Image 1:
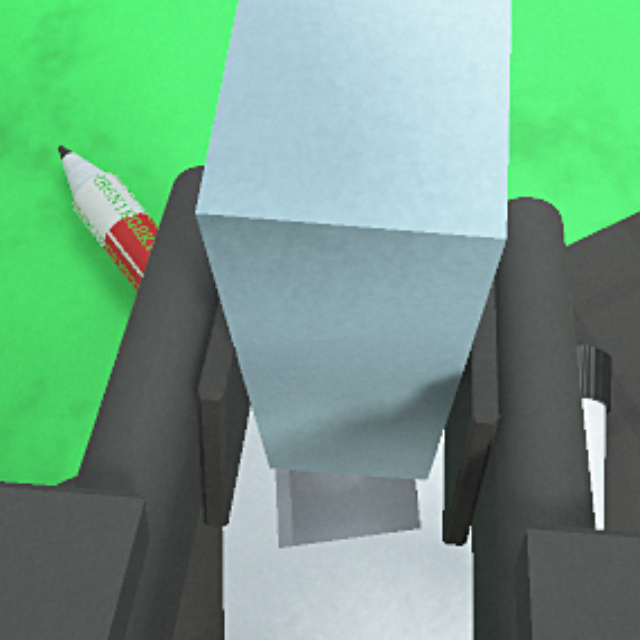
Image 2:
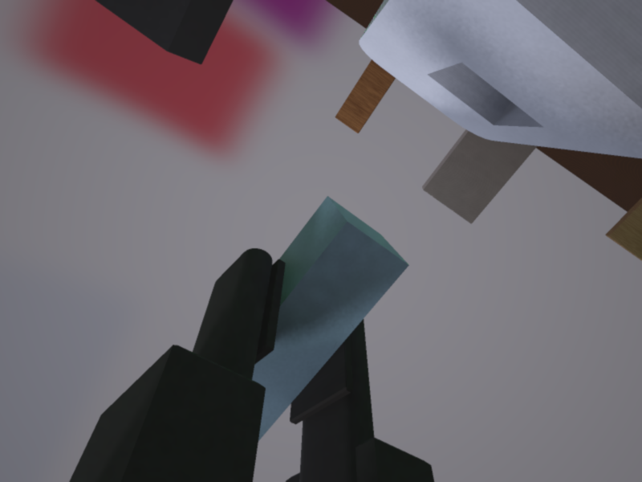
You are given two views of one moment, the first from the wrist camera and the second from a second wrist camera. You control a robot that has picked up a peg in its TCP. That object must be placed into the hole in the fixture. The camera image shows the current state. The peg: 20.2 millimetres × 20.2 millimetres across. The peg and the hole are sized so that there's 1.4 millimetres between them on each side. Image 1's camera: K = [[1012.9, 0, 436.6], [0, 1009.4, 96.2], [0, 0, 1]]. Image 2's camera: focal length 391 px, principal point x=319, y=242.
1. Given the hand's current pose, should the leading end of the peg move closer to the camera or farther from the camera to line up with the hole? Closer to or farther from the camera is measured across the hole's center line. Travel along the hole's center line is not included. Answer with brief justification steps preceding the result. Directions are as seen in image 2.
Image 2: tip at x=366, y=228, hole at x=480, y=98
Image 1: tip at x=356, y=395, hole at x=344, y=464
Let g be the gap along the axis, d the offset away from image 2's camera, and s the offset to the right in image 2
s ≈ -4.1 mm
In image 2 it looks 38.6 mm out along the axis: 0.97 g + 0.25 d + 0.01 s = 38.6
In image 1 it looks 7.7 mm out along the axis: 0.23 g + 0.97 d - 0.07 s = 7.7
Solving: g = 40.3 mm, d = -1.9 mm
Answer: Farther
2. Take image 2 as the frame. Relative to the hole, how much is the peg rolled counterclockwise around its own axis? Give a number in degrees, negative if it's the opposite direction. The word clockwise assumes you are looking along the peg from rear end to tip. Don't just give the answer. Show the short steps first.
Across its tip, its midline runs from x=336, y=207 to x=393, y=248
Matched to the hole, that would run from x=335, y=205 to x=395, y=250
So it's rolled about 11° clockwise
Answer: -11
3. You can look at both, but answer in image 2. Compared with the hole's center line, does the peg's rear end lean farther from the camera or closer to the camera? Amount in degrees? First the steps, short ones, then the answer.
Tip at x=366, y=228
30 mm back along its center line: x=296, y=314
If it were straight, that would be at x=303, y=317
The difference has a component of 1.9 px closer to the camera
At about 1.51 px/mm, that's 1.9 / 1.51 = 1.3 mm
Its rear end leans asin(1.3 / 30) = 2° that way, so its tip points farther from the camera
Answer: Closer, 2°
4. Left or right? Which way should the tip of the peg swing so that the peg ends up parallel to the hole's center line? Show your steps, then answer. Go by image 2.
Tip at x=366, y=228
30 mm back along its center line: x=296, y=314
If it were straight, that would be at x=303, y=317
The difference has a component of 7.0 px left
At about 3.68 px/mm, that's 7.0 / 3.68 = 1.9 mm
Its rear end leans asin(1.9 / 30) = 4° that way, so its tip points right
Answer: Left
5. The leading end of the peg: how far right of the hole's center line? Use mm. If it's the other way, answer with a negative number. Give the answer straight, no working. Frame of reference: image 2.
-4.1
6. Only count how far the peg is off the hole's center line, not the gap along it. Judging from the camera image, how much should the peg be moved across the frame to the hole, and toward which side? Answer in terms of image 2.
4.1 mm toward the right
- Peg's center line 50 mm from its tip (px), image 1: x=361, y=243
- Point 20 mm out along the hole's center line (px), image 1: x=334, y=433
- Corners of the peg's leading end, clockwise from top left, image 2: x=327, y=195, x=380, y=234, x=409, y=265, x=347, y=221
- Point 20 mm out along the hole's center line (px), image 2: x=428, y=170
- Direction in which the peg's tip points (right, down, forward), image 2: [0.60, -0.77, -0.20]
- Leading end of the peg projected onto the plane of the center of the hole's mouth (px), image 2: x=466, y=86
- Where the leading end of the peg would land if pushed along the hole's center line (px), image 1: x=372, y=465
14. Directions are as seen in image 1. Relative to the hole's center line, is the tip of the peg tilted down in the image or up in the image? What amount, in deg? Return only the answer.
Up, 1°
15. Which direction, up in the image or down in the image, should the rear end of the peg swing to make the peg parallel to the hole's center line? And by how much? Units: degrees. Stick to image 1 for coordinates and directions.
Up, 1°
